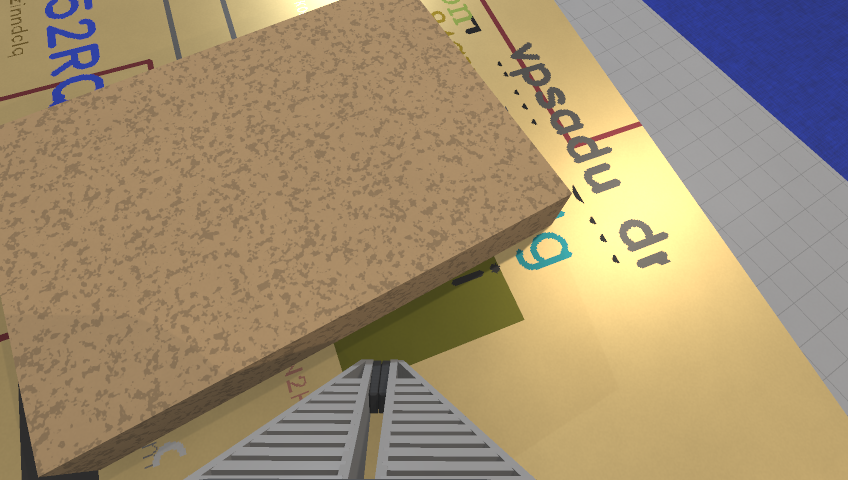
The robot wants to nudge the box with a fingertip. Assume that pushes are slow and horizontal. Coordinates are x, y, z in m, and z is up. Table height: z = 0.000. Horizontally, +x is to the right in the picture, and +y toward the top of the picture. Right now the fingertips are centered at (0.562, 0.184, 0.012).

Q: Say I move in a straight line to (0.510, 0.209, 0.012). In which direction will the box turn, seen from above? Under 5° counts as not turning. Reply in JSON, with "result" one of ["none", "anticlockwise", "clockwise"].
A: {"result": "clockwise"}

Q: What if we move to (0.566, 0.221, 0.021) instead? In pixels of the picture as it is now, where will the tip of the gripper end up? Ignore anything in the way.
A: (395, 240)
